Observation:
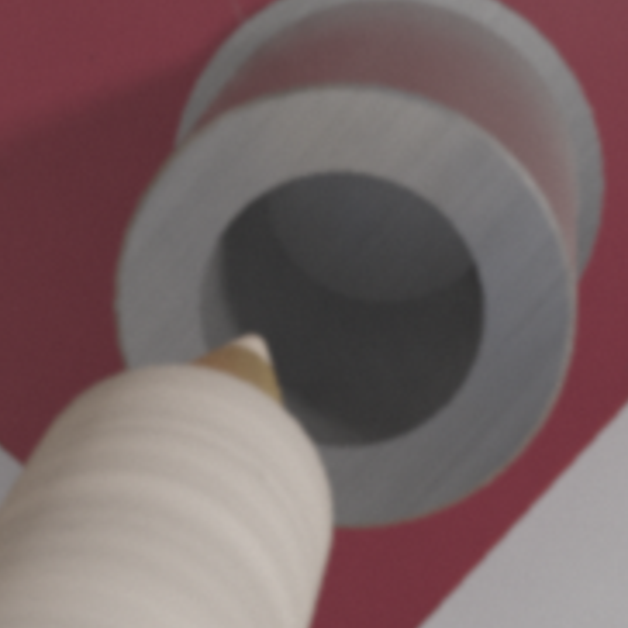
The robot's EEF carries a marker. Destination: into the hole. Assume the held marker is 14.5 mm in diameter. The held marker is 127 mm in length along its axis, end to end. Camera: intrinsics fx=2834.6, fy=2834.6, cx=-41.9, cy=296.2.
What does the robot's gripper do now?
Move the marker 3 mm to the right and 3 mm toward the bottom of the picture. Then push it straight in.
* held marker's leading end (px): (251, 347)
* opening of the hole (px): (340, 310)
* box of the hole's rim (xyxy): [199, 171, 485, 447]
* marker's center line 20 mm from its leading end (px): (208, 443)
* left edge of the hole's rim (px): (199, 303)
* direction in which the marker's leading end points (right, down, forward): [0.21, -0.23, 0.95]
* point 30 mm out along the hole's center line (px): (296, 437)
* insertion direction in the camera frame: [0.21, -0.23, 0.95]
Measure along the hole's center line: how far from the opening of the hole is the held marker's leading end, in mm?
Unclear from nearly end-on: probably 12 to 31 mm. A look from the side would help.
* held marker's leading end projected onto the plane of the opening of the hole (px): (289, 262)
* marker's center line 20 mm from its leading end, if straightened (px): (207, 443)
